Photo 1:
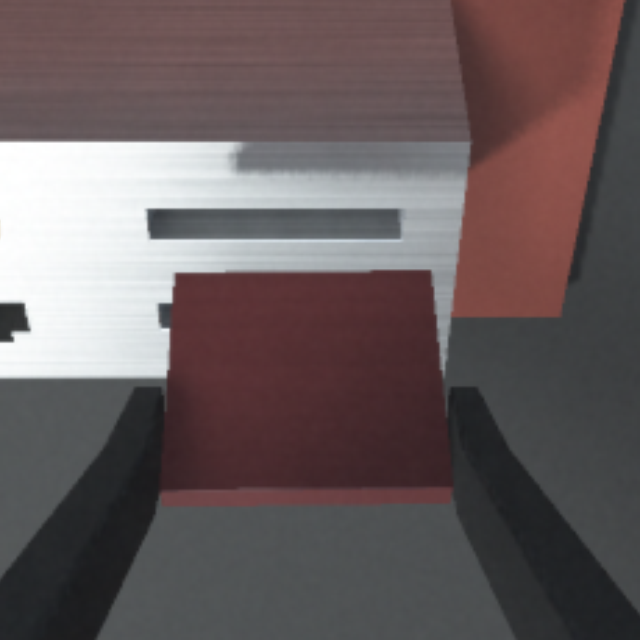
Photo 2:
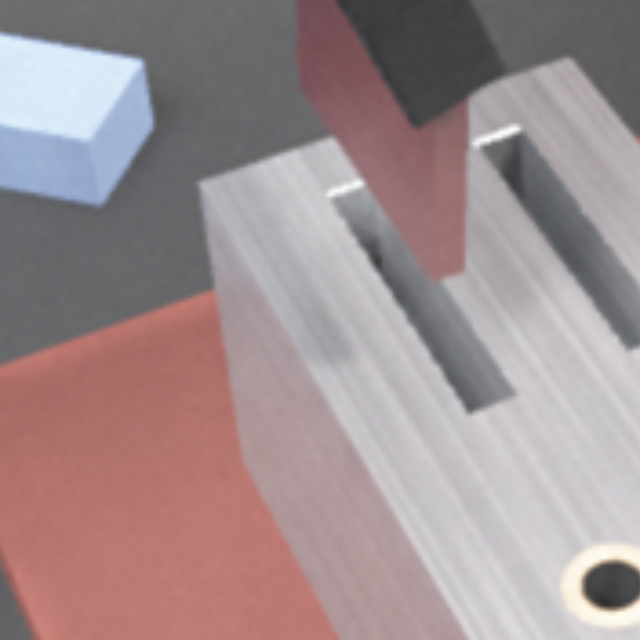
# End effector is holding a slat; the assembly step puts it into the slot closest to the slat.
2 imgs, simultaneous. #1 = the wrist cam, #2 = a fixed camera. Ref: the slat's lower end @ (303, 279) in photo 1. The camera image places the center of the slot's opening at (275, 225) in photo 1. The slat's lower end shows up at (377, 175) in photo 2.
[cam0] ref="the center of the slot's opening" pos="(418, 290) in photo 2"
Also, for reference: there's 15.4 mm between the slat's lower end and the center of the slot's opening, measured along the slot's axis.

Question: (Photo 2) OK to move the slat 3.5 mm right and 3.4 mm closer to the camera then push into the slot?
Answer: Not yet. Swing the slat's back end 4° left and 2° closer to the camera, pivoting on its leading end. Then make that move, and slide it straight in.
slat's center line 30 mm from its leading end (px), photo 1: (305, 439)
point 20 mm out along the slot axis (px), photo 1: (273, 310)
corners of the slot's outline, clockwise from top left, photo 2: (327, 194), (373, 178), (518, 394), (468, 413)
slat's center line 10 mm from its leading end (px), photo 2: (377, 106)
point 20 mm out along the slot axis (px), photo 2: (407, 163)
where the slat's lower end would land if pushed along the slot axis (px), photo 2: (387, 272)
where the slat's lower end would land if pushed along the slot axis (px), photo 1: (303, 214)
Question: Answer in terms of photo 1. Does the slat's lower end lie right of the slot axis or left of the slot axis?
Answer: right
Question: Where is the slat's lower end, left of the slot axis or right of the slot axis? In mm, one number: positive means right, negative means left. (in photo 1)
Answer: 4.4
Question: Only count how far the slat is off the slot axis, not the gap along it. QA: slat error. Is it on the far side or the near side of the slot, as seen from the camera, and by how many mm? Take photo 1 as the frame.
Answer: Near side, 2.2 mm
